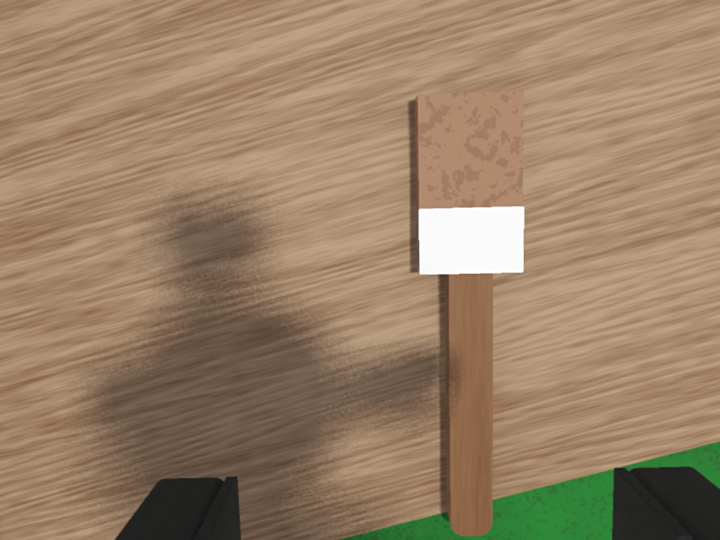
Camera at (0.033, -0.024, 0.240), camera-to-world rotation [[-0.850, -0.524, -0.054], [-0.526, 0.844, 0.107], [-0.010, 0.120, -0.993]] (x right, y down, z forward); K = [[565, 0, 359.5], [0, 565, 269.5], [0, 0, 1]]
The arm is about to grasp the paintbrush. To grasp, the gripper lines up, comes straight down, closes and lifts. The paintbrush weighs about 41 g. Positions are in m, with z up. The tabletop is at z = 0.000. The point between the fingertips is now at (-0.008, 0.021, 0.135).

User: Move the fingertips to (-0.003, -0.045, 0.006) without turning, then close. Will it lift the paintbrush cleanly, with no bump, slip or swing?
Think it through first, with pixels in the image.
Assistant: Open fingertips: (378, 205) and (557, 200)
Their height above the table: 0.006 m
Way in: clear.
The fingers overlap it by 0.007 m from their tips.
Width at the pads: 0.041 m
Once gripped, the pads press on it head-on.
Weight: about 41 g
Center of mass: (468, 281), 0.031 m horizontally from the middle of where it's gripped
The pads can hold that.
Answer: Yes.

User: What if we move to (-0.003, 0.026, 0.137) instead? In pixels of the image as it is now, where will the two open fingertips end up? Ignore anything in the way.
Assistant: (202, 525) and (580, 517)

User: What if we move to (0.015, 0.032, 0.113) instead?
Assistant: (151, 448) and (461, 441)

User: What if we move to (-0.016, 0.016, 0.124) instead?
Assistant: (296, 482) and (633, 474)
